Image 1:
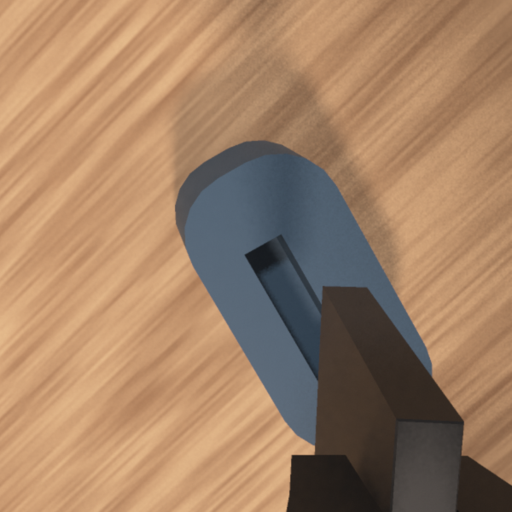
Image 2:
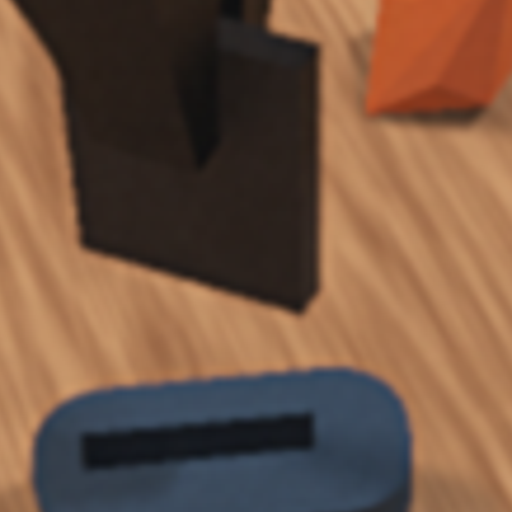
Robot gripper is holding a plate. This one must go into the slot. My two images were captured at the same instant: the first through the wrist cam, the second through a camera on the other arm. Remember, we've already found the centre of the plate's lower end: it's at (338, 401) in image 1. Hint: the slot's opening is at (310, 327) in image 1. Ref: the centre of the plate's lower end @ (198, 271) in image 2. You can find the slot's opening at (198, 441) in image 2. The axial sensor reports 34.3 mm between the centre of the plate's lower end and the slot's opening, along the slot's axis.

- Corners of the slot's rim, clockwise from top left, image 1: (244, 254), (281, 234), (374, 397), (338, 416)
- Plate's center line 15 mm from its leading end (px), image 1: (360, 453)
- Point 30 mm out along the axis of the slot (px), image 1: (359, 394)
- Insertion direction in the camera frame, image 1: [0.03, -0.18, 0.98]
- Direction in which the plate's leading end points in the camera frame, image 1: [0.13, -0.19, 0.97]
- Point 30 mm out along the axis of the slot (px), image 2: (182, 311)
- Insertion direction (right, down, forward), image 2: [0.02, 0.56, 0.83]
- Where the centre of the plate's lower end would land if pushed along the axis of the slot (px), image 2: (215, 422)
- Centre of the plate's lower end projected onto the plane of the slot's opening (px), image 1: (286, 323)
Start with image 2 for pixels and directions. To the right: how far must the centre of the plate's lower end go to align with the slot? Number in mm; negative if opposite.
-3
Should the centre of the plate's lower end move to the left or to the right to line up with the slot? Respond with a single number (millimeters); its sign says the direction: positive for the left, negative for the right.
3
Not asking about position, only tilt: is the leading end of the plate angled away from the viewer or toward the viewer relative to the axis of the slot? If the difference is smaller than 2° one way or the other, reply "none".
Toward
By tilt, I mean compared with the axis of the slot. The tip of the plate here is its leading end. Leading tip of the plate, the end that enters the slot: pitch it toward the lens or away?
Away
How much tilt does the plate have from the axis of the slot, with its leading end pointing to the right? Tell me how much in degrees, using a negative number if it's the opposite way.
-2
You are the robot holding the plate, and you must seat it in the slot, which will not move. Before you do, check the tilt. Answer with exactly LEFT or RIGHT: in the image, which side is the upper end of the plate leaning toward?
RIGHT
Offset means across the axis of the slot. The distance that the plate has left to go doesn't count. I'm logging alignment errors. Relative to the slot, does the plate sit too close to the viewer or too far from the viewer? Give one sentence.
It sits too far from the viewer.
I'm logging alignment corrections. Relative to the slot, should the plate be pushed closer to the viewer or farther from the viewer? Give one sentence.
It should be pushed closer to the viewer.
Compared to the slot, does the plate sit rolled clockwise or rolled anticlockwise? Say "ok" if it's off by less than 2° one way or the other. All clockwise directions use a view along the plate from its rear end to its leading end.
Clockwise
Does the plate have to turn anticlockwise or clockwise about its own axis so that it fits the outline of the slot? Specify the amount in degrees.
30° anticlockwise
